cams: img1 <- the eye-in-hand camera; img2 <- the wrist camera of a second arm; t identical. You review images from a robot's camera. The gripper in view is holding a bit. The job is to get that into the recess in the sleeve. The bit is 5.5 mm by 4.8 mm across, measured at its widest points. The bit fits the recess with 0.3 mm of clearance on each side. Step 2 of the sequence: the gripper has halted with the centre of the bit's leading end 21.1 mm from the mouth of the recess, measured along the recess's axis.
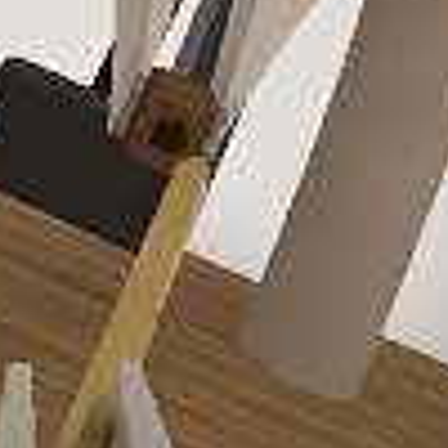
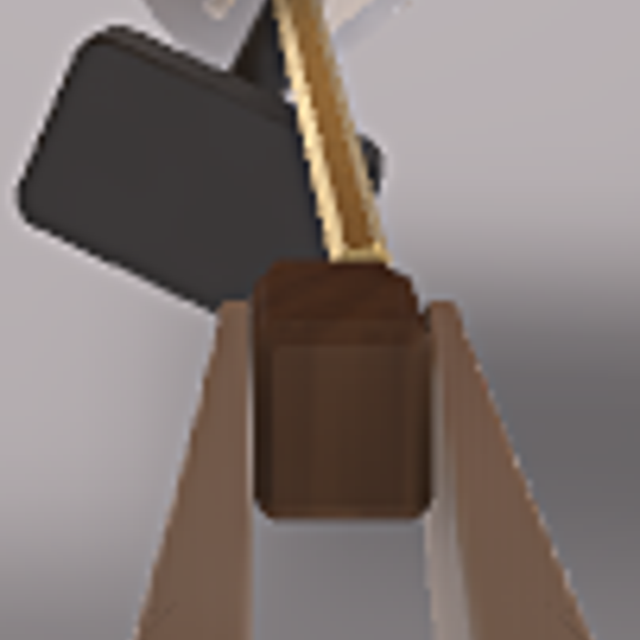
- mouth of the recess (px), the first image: [169, 137]
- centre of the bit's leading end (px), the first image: [193, 173]
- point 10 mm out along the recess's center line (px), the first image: [168, 149]
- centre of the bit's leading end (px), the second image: [363, 268]
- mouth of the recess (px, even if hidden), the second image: [329, 329]
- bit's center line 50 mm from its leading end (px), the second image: [306, 41]
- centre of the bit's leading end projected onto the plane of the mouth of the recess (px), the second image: [377, 331]
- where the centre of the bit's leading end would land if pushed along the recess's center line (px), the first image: [192, 146]

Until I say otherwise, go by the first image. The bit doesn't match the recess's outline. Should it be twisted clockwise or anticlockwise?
clockwise

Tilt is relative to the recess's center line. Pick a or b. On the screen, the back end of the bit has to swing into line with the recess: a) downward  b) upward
b

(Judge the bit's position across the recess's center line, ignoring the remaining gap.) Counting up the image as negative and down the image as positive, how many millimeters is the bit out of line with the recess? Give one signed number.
+1.4 mm

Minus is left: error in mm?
3.7 mm

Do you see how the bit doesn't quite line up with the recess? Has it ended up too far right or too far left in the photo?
It's ended up too far right.

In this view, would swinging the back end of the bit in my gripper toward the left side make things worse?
Yes

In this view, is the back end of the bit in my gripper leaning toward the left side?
Yes
